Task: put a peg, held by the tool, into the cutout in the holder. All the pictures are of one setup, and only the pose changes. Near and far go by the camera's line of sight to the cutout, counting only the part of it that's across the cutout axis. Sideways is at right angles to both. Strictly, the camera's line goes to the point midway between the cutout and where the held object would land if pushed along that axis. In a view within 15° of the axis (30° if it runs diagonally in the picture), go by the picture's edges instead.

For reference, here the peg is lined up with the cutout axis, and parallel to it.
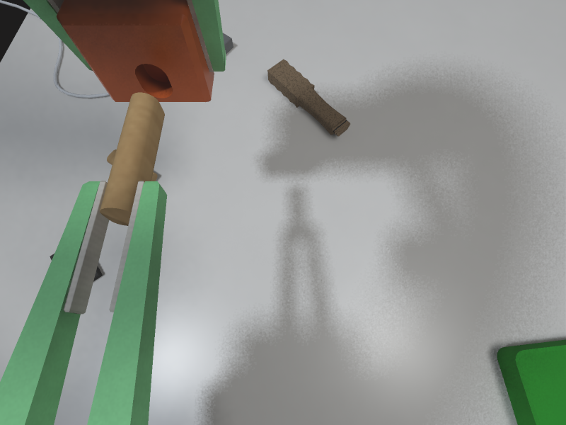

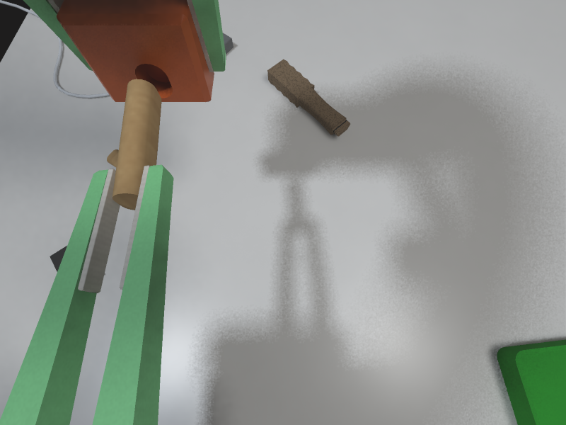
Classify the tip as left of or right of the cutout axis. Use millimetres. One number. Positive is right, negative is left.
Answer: -2.0

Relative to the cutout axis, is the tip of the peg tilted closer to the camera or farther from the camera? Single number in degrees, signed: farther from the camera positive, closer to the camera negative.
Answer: -1

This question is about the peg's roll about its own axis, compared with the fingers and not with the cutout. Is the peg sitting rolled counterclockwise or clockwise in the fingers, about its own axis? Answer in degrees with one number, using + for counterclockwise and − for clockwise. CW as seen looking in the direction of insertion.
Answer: -9

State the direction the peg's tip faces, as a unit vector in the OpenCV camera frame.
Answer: [-0.07, -0.94, 0.34]

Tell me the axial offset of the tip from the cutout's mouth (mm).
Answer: 6.4 mm

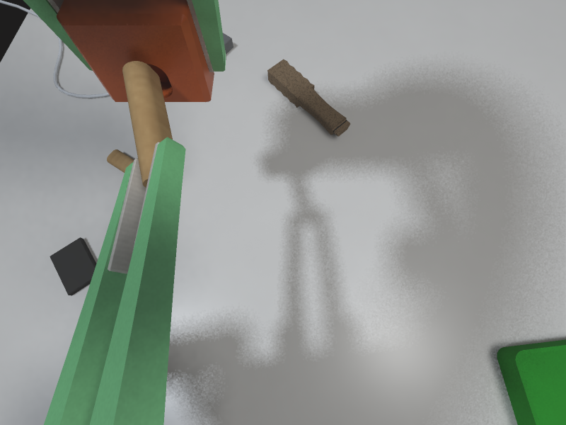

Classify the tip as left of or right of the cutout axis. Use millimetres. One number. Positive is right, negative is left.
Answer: -4.3

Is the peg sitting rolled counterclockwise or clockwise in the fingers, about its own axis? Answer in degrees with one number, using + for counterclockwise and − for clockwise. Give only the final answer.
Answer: -26

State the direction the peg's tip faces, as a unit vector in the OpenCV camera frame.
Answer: [-0.28, -0.93, 0.24]

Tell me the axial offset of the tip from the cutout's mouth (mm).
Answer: 2.1 mm

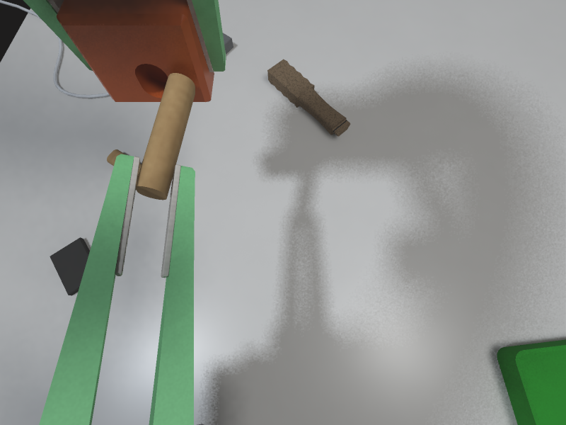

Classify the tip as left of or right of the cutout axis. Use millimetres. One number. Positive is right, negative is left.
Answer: 9.2

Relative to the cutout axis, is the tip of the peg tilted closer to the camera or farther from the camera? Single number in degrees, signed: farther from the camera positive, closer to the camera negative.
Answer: -12

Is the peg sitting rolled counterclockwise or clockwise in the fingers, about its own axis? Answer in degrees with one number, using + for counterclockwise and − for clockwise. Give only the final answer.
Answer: 12

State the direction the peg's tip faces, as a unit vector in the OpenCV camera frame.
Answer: [0.15, -0.95, 0.26]

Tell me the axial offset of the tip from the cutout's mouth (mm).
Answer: 1.5 mm

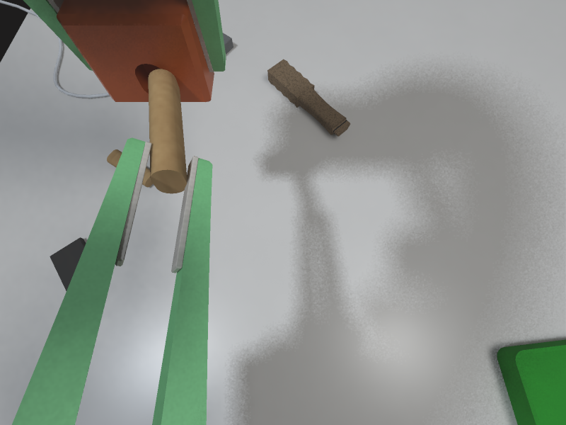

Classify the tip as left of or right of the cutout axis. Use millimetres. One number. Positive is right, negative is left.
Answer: 3.4

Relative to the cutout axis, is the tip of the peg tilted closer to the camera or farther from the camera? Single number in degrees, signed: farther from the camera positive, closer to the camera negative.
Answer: 7

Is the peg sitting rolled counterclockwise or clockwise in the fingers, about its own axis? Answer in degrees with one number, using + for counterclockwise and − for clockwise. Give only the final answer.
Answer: 30

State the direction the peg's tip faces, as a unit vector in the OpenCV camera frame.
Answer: [-0.20, -0.89, 0.41]

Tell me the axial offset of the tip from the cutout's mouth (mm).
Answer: 1.5 mm

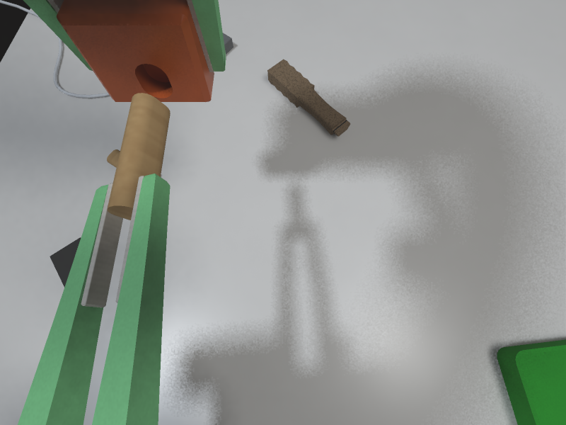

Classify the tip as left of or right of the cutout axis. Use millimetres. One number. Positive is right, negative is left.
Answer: 0.9

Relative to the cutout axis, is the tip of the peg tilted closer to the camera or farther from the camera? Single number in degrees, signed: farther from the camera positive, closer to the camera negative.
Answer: 0

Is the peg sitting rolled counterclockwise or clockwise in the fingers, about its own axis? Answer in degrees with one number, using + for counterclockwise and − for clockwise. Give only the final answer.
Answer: 11

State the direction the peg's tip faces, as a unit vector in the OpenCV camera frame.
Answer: [-0.02, -0.92, 0.39]

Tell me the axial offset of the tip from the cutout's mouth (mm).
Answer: 9.8 mm

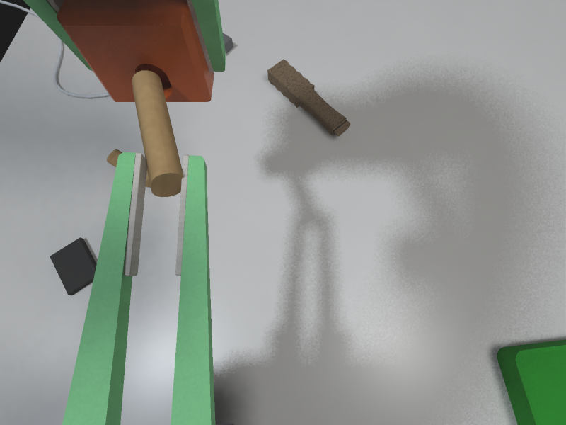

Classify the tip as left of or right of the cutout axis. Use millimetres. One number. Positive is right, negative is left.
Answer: -1.9

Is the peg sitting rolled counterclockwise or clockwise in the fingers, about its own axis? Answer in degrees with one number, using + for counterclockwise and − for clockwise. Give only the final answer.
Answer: -14

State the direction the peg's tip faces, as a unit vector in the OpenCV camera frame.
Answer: [-0.32, -0.88, 0.36]

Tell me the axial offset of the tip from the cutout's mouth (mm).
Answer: 3.7 mm

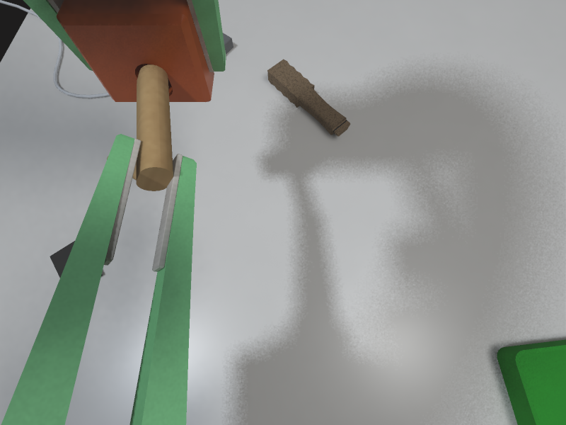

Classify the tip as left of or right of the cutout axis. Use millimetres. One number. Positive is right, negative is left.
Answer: -0.8

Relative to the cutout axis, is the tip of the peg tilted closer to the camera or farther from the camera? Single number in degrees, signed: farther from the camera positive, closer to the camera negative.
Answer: 6

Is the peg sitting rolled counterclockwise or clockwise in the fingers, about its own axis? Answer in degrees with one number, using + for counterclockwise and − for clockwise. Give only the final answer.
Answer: 2

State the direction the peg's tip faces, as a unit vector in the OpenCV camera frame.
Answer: [-0.19, -0.90, 0.40]

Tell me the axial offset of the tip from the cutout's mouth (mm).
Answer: 1.3 mm
